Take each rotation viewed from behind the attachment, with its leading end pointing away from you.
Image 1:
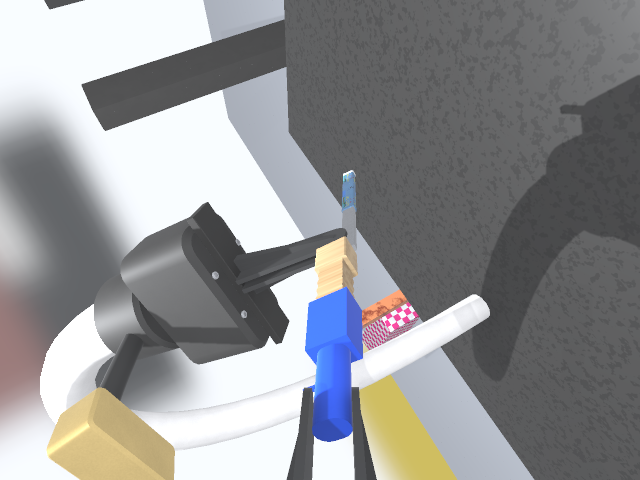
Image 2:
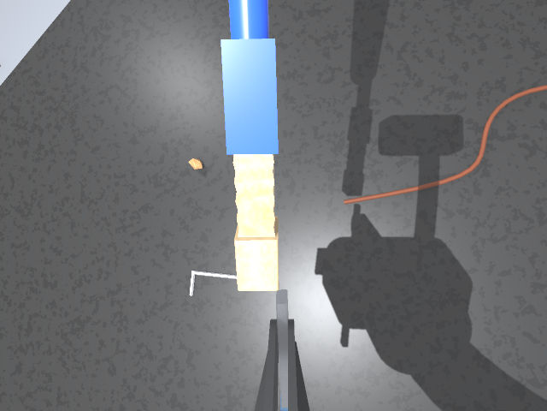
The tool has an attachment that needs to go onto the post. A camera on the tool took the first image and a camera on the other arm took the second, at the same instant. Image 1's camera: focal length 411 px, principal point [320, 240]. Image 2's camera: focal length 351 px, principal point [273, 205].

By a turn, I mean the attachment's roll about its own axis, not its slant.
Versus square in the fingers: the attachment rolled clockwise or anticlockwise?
anticlockwise
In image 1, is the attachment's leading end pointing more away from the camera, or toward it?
away
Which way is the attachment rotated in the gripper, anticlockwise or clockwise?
anticlockwise
